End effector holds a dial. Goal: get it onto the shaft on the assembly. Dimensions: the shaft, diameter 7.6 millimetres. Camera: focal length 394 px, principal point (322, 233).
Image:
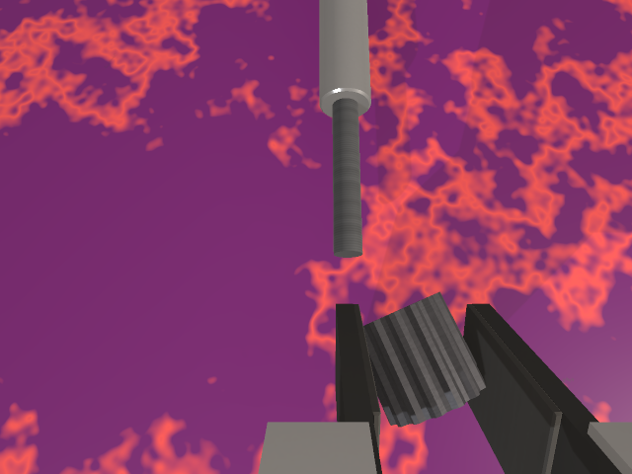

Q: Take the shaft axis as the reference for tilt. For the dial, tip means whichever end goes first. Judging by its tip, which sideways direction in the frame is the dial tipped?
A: Left
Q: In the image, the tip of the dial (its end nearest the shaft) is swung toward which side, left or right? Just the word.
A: left
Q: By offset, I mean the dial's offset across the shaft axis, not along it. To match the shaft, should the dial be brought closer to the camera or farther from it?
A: Farther
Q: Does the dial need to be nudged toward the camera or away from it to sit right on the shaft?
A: Away from it
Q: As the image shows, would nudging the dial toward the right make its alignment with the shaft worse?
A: Yes
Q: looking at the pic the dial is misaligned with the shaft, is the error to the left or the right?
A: to the right
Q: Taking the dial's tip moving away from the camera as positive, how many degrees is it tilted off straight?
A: -4°
